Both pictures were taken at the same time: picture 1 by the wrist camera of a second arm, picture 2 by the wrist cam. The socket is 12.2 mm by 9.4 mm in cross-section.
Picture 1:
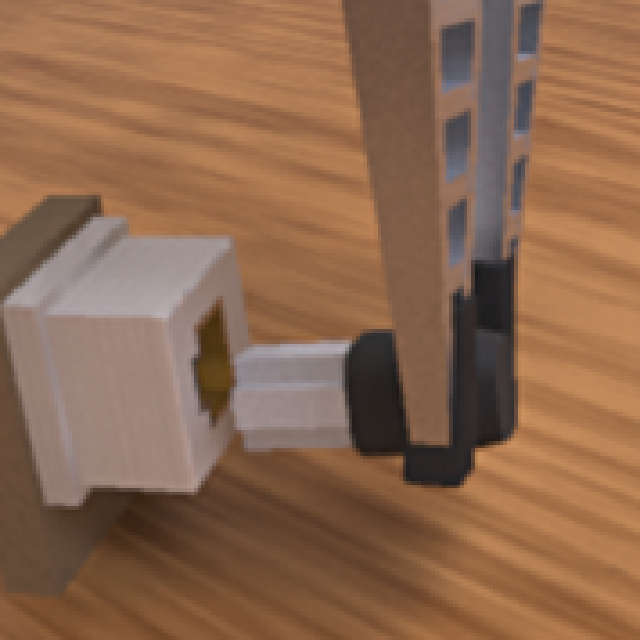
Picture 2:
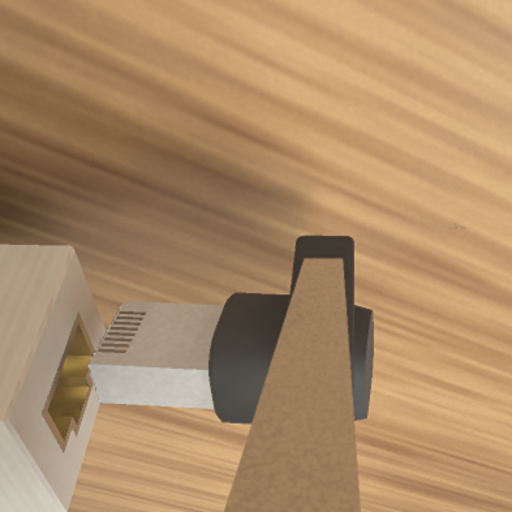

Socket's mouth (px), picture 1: x=216, y=362
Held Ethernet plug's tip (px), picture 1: x=247, y=397
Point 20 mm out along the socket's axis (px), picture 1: x=368, y=369
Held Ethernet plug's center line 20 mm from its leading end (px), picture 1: x=400, y=392
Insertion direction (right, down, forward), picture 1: [-0.95, -0.06, 0.29]
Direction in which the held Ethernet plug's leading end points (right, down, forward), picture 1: [-0.96, 0.02, 0.29]
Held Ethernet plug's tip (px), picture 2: x=110, y=350
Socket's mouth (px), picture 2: x=71, y=381
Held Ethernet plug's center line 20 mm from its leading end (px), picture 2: x=264, y=357
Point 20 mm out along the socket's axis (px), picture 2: x=233, y=384
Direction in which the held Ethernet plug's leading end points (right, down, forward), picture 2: [-1.00, -0.04, 0.07]
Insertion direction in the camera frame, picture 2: [-1.00, -0.02, -0.01]
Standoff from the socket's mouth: 3.6 mm
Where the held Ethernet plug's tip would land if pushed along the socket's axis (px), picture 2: x=82, y=349
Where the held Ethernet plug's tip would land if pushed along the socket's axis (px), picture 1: x=221, y=396

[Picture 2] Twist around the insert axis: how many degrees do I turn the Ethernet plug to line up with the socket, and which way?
12°, counterclockwise

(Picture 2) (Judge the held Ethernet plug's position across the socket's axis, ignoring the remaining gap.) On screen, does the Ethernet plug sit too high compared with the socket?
Yes

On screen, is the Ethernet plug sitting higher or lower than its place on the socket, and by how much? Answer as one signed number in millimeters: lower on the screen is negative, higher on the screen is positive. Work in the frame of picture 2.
+3.9 mm

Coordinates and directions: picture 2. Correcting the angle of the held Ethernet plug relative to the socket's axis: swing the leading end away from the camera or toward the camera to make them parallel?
Toward

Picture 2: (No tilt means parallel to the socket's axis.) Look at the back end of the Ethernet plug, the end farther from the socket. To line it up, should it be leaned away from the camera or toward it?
Away

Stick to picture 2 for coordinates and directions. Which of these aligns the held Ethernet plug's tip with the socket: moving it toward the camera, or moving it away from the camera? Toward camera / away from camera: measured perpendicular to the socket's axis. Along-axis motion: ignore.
Toward

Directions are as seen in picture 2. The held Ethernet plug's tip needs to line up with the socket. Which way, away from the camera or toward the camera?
Toward

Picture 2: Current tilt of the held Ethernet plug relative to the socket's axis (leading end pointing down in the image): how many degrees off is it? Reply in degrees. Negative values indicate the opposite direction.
-2

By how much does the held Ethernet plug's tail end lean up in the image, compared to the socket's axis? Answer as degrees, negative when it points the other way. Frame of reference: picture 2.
-2
